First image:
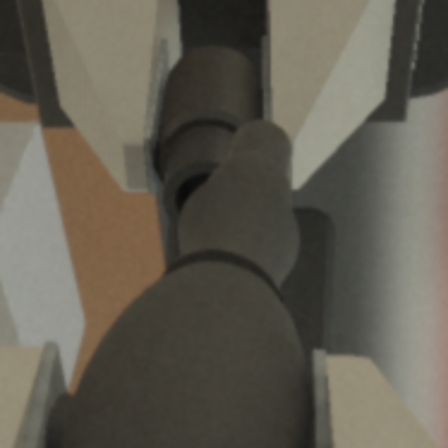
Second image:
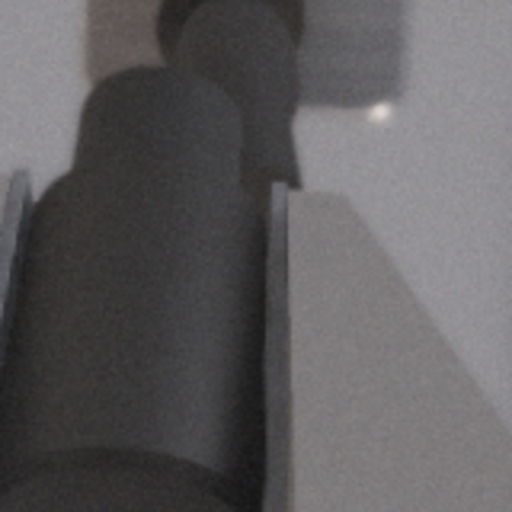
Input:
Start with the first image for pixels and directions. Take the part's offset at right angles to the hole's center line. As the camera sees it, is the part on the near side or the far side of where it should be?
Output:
the near side
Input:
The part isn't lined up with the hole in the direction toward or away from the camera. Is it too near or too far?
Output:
Too near
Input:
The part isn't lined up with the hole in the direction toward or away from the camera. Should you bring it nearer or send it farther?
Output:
Farther
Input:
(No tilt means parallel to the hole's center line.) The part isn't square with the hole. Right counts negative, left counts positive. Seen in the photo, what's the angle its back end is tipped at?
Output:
7.5°
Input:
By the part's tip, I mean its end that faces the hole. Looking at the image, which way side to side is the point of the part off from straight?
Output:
Right
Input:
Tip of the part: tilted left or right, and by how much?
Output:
Right by 7.5°
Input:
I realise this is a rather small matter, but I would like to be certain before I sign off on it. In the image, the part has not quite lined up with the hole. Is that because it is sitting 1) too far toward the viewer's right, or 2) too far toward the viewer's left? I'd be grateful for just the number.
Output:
1
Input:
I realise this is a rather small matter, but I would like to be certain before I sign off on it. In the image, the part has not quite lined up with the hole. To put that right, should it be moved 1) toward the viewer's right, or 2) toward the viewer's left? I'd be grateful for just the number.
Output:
2
